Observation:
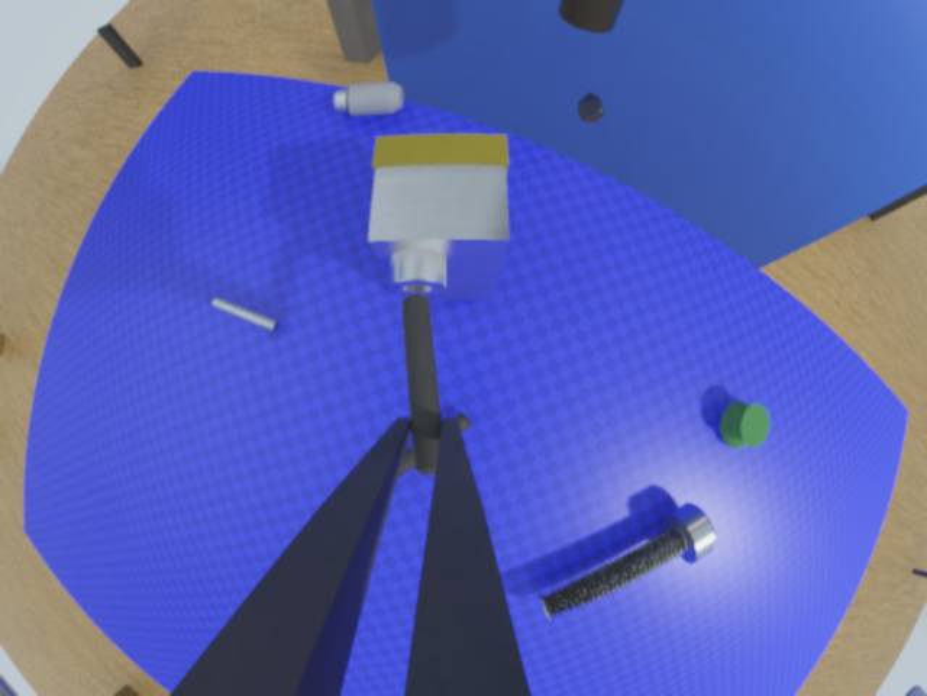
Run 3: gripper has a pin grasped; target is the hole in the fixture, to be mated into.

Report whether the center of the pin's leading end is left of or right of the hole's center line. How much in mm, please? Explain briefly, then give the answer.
Tip at [415, 298], hole at [417, 288]
Gap along the axis ≈ 7.4 mm
Pushed straight in, it lands at [415, 278]
Its miss has a component of 2.2 px left
Scale that way ≈ 2.56 px/mm
Offset = 2.2 / 2.56 = 0.9 mm
Final answer: 0.9 mm left
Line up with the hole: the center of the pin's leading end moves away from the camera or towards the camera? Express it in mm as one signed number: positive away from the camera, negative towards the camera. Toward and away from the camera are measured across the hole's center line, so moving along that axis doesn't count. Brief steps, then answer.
Tip at [415, 298], hole at [417, 288]
Gap along the axis ≈ 7.4 mm
Pushed straight in, it lands at [415, 278]
Its miss has a component of 9.6 px towards the camera
Scale that way ≈ 0.75 px/mm
Offset = 9.6 / 0.75 = 12.8 mm
Final answer: 12.8
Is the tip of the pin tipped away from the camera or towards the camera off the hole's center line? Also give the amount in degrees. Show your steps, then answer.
If it were straight, the pin would be seen about 75° from end-on
It's seen about 62° from end-on
Its rear end leans 75 - 62 = 13° towards the camera, so its tip points away from the camera
Final answer: 13 degrees away
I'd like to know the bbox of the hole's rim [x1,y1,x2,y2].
[403, 284, 431, 292]
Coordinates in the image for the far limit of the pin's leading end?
[415, 302]
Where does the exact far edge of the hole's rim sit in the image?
[417, 292]
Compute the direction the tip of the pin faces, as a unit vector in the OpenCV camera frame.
[-0.12, -0.93, 0.34]
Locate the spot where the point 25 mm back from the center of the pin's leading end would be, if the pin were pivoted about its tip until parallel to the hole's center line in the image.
[413, 365]
